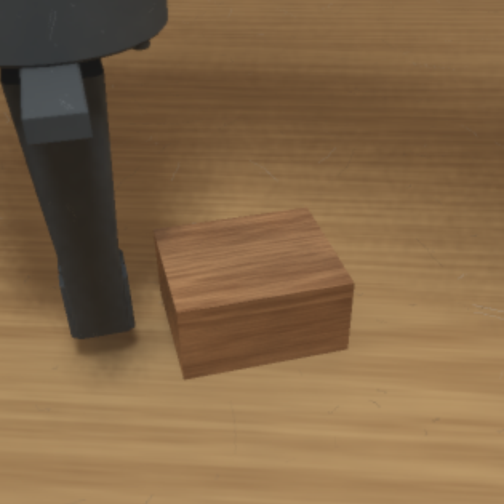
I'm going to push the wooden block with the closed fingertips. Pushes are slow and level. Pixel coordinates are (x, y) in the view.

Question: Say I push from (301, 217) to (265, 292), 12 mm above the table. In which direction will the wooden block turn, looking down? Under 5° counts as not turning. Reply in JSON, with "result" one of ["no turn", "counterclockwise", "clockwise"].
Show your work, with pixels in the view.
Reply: In the view, it goes mostly down.
The center of mass is at (249, 288).
The push's line passes right of the center of mass.
Pushing down, right of the center of mass, turns it clockwise.
Answer: {"result": "clockwise"}
